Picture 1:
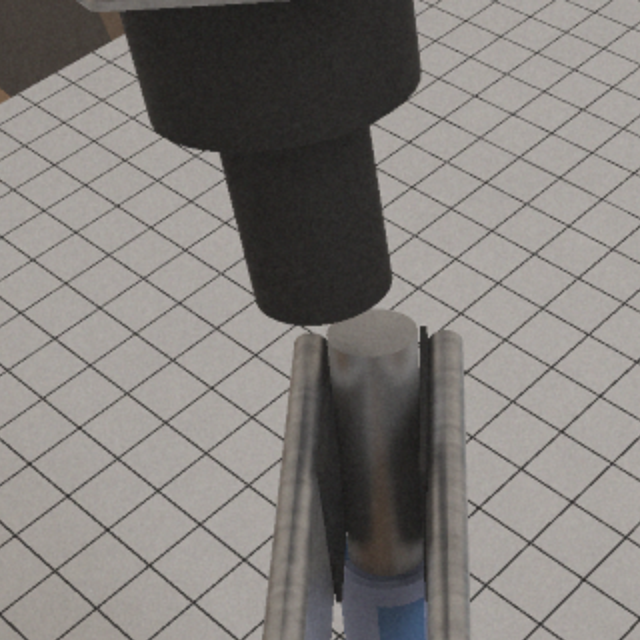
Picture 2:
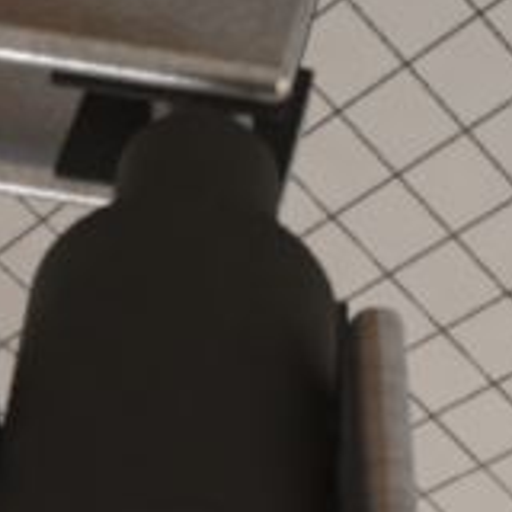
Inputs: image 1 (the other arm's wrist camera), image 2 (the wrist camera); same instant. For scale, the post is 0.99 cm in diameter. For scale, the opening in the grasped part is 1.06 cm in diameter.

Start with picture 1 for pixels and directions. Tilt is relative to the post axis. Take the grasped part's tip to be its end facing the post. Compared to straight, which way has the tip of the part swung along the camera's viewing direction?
Away from the camera
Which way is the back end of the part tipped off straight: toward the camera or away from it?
The back end is tipped toward the camera.
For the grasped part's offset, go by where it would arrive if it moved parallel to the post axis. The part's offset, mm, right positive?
-4.6 mm
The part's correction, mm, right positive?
4.6 mm
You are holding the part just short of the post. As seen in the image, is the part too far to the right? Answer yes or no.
No
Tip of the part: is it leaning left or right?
Right.
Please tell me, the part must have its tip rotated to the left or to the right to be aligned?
To the left.
